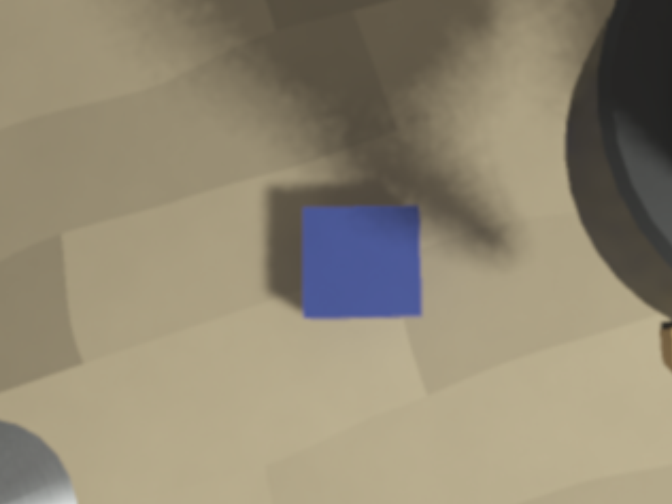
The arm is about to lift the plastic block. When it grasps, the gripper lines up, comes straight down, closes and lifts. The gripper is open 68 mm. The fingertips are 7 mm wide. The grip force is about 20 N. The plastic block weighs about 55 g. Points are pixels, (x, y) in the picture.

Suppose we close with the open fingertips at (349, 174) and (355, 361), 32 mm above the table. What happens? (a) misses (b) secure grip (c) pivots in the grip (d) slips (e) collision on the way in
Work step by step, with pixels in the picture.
Way in: clear.
The fingers overlap it by 5 mm from their tips.
Width at the pads: 39 mm
Once gripped, the pads press on it head-on.
Weight: about 55 g
Center of mass: (364, 264), 4 mm horizontally from the middle of where it's gripped
The pads can hold that.
Answer: b
